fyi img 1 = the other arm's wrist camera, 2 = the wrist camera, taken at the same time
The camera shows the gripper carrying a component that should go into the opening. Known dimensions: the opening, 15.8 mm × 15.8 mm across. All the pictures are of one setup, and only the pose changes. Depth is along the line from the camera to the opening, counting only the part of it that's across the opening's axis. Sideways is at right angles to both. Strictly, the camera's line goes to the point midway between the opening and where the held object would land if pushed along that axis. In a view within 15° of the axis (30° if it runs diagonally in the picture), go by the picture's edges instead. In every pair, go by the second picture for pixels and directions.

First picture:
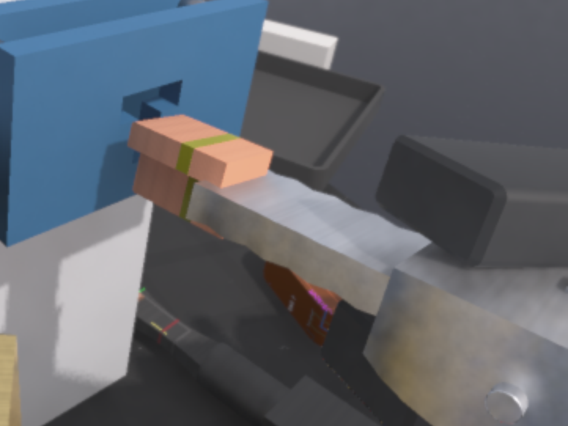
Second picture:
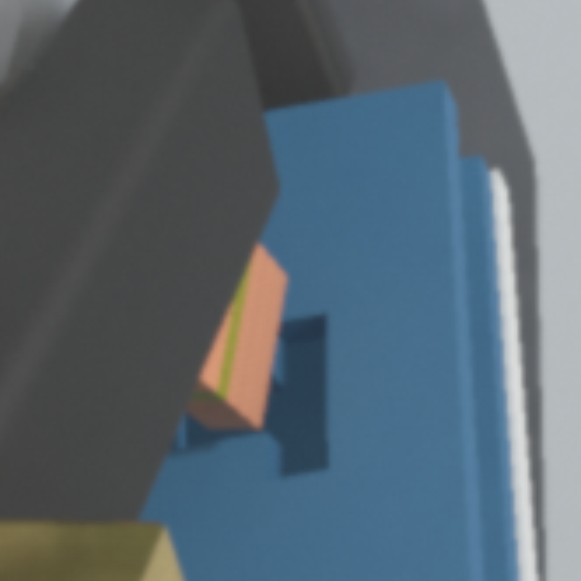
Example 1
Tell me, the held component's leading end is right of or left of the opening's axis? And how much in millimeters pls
Left, 3.5 mm
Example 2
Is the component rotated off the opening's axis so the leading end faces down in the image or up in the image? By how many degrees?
Up, 5 deg
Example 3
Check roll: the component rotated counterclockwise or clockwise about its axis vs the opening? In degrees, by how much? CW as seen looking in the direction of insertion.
Clockwise, 11 deg
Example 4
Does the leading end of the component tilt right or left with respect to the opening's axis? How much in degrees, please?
Left, 4 deg
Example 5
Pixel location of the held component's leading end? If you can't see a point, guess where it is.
(198, 352)
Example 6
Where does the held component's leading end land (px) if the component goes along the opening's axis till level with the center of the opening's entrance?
(216, 369)
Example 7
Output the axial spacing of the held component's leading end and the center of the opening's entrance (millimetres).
4.6 mm

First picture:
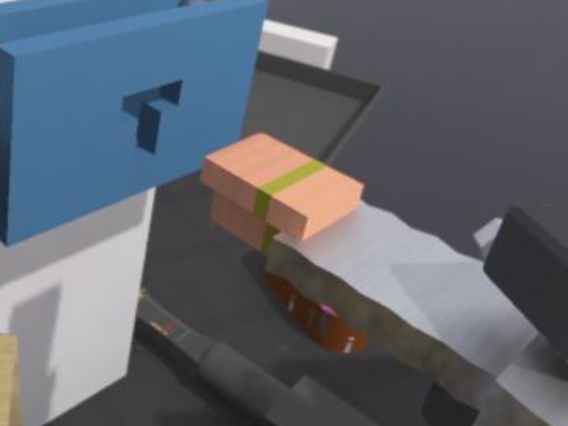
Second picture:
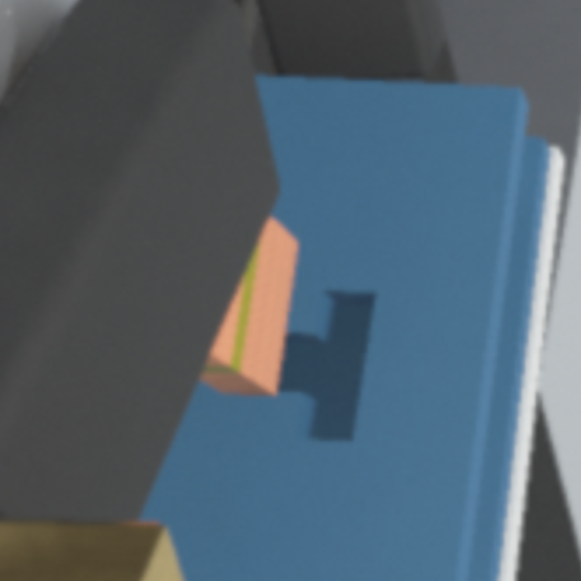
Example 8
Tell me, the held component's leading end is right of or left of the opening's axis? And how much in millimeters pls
Left, 1.7 mm
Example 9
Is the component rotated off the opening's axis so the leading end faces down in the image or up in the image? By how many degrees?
0 deg
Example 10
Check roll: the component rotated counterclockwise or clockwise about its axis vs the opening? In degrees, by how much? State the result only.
Counterclockwise, 2 deg
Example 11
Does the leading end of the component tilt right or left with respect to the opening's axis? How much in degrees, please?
0 deg
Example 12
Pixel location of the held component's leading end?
(213, 318)
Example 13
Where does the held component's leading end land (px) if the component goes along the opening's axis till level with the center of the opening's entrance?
(274, 361)
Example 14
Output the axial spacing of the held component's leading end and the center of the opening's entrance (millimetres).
19.6 mm

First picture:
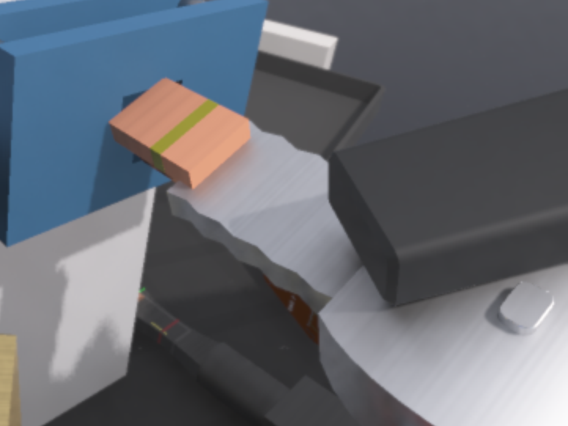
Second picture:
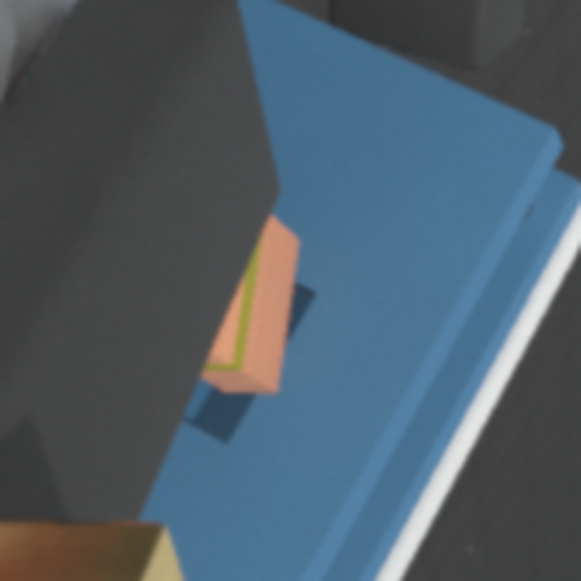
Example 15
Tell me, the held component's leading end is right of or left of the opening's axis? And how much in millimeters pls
Right, 0.9 mm
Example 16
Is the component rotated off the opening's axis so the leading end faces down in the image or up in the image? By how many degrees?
0 deg
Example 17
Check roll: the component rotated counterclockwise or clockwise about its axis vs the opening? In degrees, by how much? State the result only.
Counterclockwise, 24 deg
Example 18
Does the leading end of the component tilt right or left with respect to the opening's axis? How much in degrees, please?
0 deg
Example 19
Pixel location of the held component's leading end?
(214, 316)
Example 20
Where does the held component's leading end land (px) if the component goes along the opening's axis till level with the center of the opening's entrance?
(215, 316)
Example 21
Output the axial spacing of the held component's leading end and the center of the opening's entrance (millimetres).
0.1 mm

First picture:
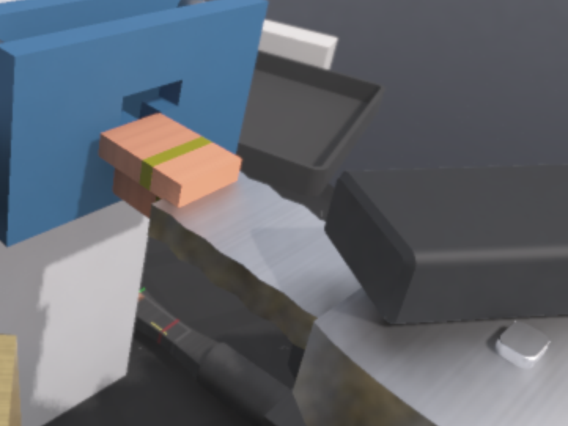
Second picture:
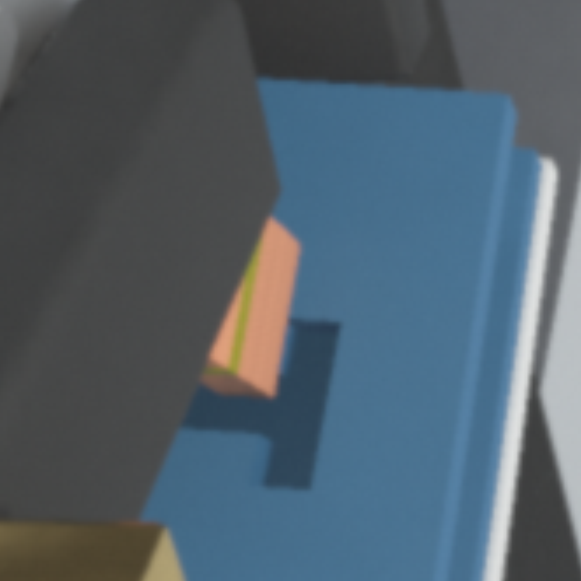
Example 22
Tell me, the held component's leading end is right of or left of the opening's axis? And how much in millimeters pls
Left, 3.4 mm
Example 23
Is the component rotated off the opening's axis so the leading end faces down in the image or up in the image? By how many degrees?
0 deg
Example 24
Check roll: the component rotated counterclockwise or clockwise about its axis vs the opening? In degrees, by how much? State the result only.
Counterclockwise, 1 deg
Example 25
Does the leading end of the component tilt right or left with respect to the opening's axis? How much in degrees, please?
0 deg
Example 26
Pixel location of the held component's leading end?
(213, 318)
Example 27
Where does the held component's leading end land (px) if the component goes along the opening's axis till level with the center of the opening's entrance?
(219, 322)
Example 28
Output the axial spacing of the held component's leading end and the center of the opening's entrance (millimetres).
1.7 mm

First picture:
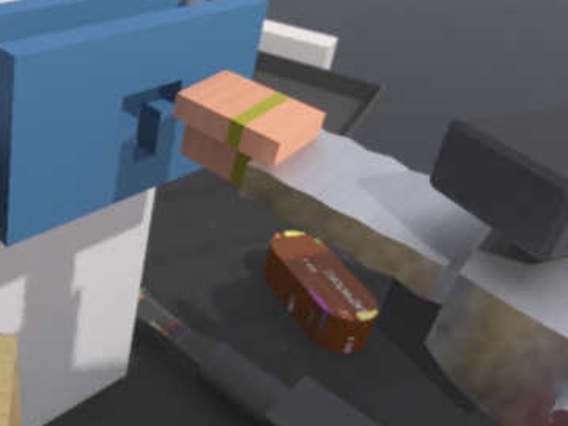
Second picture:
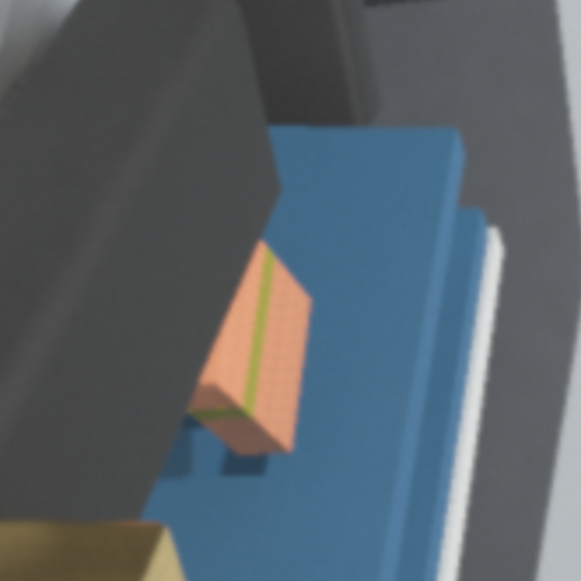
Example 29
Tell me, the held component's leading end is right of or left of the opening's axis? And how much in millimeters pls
Right, 2.7 mm
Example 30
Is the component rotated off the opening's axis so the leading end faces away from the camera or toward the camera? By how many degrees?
Away, 4 deg
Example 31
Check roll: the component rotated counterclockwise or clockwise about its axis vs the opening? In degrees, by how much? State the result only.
Counterclockwise, 2 deg
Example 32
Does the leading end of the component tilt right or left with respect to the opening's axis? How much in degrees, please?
Right, 6 deg
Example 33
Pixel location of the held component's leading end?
(225, 381)
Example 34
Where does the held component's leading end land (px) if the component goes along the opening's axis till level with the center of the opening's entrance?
(250, 420)
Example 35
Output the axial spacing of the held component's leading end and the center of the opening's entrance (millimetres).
8.7 mm

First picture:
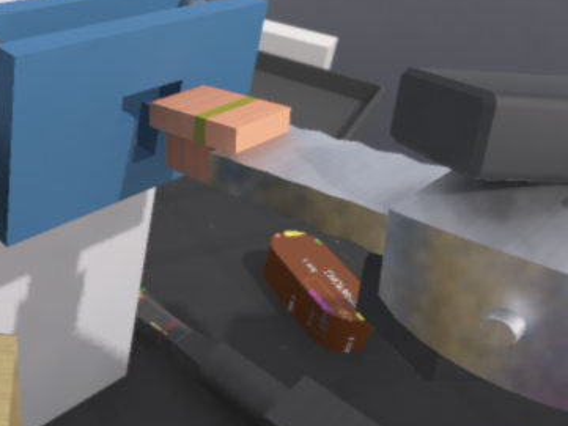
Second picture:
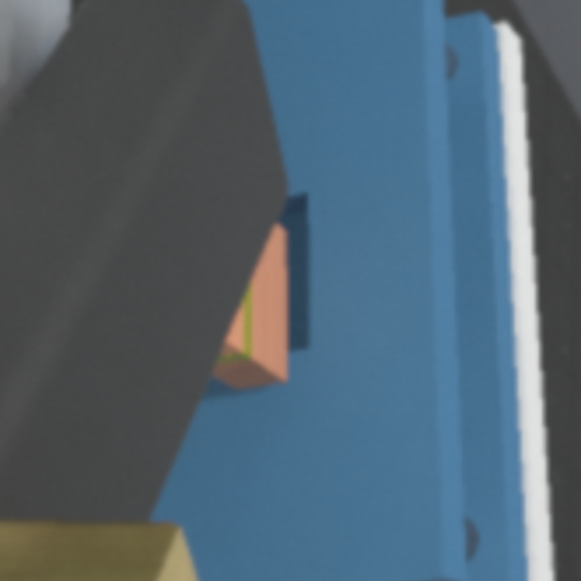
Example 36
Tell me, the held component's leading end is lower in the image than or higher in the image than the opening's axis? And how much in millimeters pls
Lower, 3.8 mm
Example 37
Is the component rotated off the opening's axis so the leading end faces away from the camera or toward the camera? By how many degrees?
Away, 9 deg
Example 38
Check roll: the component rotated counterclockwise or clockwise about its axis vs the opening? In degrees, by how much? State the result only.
0 deg
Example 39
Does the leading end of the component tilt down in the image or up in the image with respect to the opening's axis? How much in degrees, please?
Down, 5 deg
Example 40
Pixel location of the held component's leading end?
(211, 318)
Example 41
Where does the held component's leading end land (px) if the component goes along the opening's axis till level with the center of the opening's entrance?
(228, 325)
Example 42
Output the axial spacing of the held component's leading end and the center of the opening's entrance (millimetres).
3.2 mm
